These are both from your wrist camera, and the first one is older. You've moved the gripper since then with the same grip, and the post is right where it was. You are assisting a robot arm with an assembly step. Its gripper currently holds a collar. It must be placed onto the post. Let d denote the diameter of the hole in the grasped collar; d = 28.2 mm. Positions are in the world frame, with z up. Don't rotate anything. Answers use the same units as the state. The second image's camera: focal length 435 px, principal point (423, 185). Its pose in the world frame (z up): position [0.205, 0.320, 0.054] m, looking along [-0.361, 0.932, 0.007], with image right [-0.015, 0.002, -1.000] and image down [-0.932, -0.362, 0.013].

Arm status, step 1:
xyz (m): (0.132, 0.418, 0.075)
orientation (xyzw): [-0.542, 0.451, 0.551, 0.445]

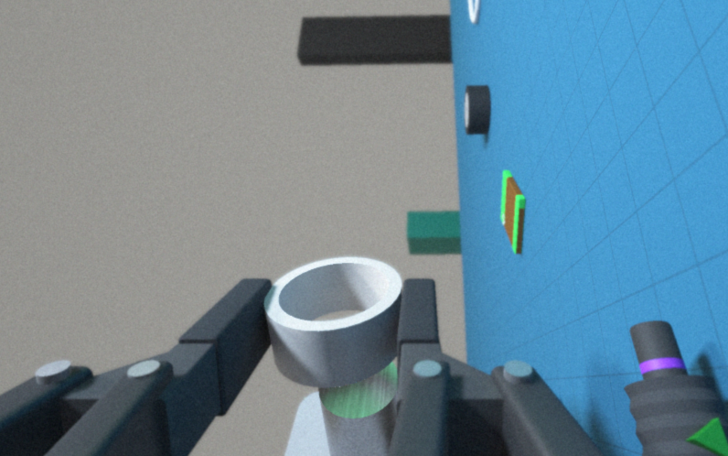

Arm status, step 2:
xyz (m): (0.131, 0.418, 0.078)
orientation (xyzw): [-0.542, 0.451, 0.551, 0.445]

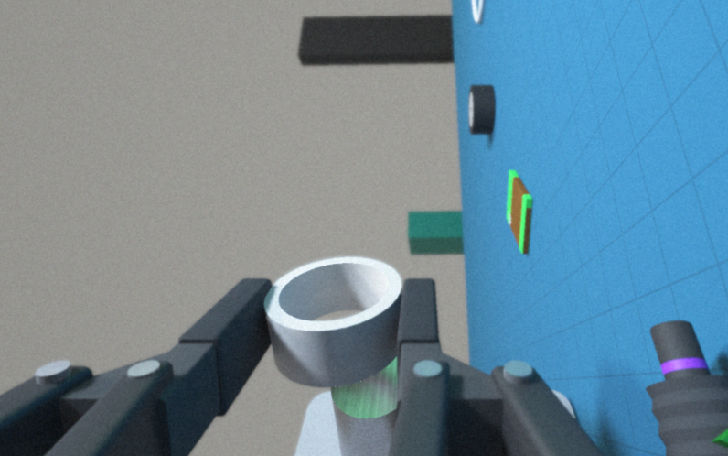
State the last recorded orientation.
[-0.542, 0.451, 0.551, 0.445]
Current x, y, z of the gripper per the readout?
(0.131, 0.418, 0.078)
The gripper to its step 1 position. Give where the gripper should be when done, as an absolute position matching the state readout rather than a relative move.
(0.132, 0.418, 0.075)
